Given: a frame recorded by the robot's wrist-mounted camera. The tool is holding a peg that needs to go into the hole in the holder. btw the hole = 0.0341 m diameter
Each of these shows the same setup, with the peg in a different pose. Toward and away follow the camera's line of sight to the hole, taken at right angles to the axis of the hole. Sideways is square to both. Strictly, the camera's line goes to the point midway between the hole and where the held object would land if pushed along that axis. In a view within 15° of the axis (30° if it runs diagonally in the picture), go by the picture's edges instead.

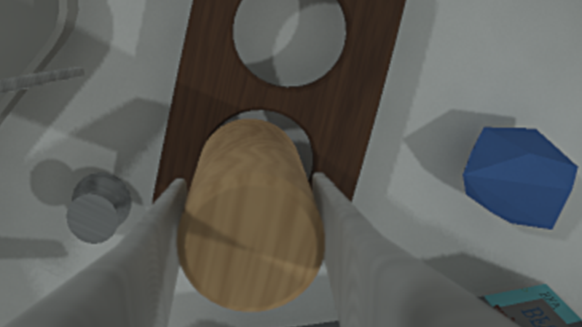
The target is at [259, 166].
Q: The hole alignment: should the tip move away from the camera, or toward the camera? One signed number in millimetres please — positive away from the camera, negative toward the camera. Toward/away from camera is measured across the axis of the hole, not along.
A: 0.8
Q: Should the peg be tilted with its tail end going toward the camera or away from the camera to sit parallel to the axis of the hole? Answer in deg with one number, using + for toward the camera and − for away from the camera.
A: -2.2
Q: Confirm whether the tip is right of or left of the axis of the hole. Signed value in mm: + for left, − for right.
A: 3.0

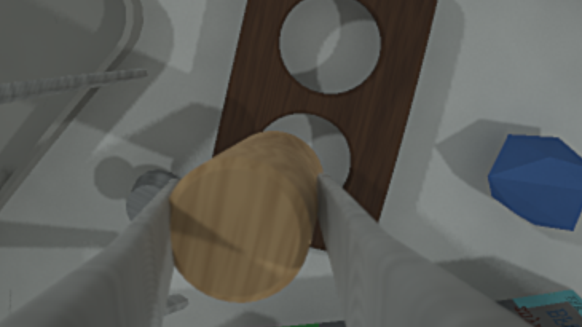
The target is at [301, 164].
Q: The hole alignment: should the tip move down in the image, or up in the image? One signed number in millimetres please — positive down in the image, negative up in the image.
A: -0.5
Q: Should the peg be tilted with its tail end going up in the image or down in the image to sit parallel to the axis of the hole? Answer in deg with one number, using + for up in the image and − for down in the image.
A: -3.8
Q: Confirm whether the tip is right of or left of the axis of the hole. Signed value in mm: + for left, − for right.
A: 8.8

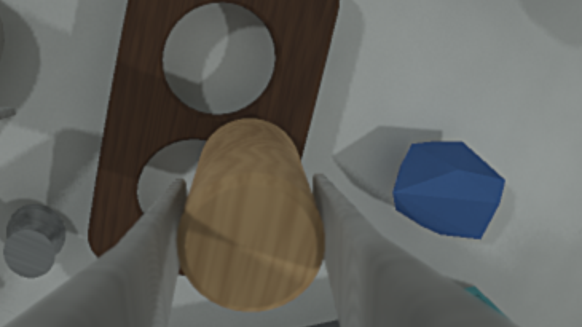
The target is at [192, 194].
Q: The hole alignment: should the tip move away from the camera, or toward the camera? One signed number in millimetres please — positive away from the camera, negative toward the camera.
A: 1.6
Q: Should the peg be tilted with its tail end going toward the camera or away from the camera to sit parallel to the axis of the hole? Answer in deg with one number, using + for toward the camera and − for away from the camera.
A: -7.1
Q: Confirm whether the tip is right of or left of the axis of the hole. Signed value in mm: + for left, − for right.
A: -19.1

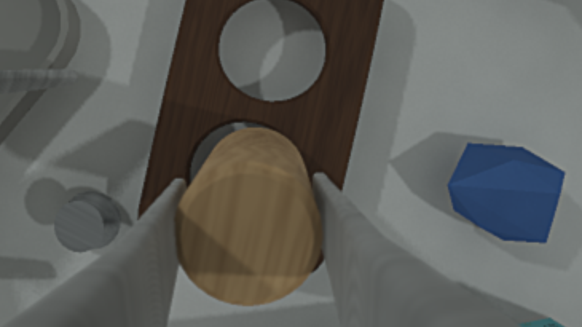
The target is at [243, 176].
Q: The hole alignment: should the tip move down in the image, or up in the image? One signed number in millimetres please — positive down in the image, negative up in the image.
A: 0.4
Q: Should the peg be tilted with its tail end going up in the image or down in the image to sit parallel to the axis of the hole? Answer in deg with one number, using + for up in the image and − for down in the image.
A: 7.4
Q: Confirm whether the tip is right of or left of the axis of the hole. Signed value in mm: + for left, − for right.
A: -3.8

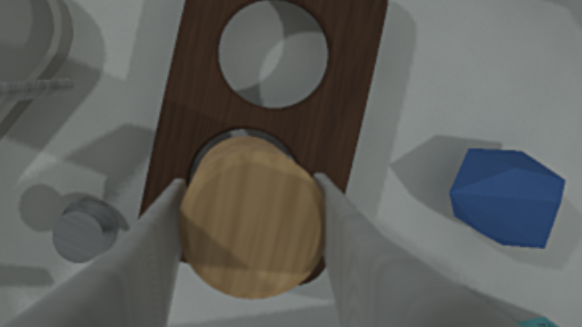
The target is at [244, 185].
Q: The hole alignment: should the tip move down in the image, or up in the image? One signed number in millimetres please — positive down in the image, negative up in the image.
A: 0.1
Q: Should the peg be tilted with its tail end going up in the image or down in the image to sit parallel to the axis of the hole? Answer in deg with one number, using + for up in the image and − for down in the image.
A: -0.1
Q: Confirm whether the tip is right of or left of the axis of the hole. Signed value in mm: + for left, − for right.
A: 0.1

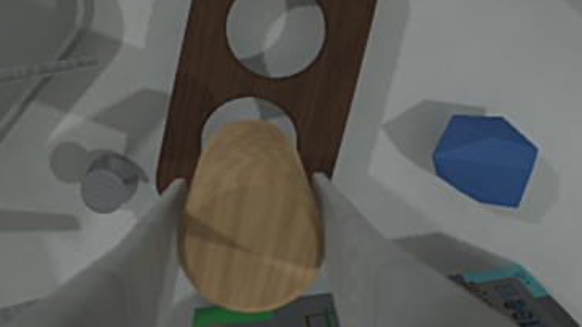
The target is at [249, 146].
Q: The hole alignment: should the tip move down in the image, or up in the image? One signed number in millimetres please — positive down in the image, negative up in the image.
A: 0.0
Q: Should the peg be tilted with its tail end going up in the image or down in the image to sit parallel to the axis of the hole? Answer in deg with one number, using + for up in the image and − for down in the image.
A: 0.0
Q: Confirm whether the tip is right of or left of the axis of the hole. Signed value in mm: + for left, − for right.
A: 0.0

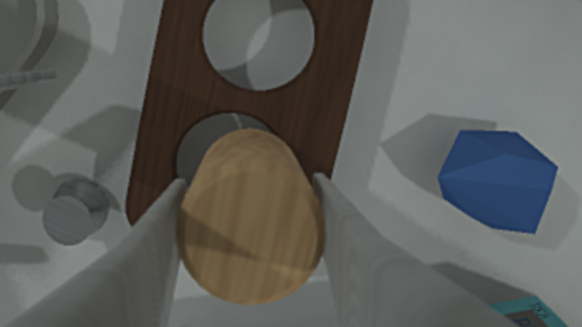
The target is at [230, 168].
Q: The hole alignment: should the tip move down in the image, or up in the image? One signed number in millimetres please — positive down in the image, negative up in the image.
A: -2.1
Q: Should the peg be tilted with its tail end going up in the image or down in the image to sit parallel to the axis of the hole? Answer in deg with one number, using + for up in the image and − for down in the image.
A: -2.7
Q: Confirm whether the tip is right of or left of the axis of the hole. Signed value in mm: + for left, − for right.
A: -5.9

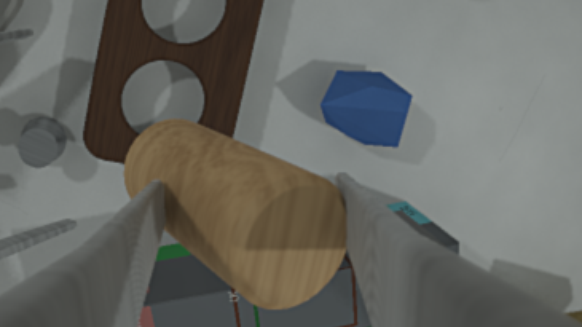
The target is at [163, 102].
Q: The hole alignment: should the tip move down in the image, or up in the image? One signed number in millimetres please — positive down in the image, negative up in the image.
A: -8.6
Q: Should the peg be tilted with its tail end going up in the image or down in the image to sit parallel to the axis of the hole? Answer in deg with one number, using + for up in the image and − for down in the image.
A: 1.1
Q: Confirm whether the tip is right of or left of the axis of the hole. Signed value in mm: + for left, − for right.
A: 1.3
